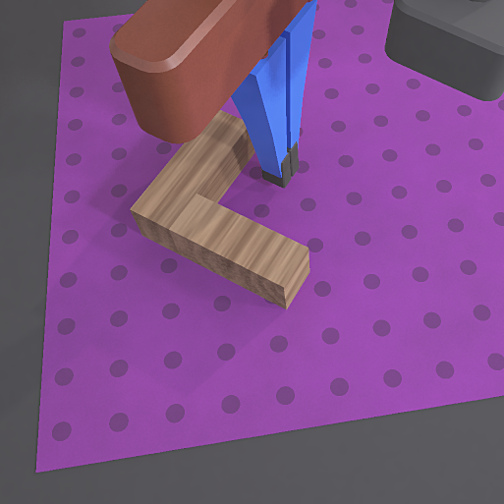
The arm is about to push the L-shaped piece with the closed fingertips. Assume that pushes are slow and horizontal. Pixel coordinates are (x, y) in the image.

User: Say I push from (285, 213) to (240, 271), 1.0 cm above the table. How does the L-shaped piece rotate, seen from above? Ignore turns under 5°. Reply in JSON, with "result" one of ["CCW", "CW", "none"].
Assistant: {"result": "CW"}
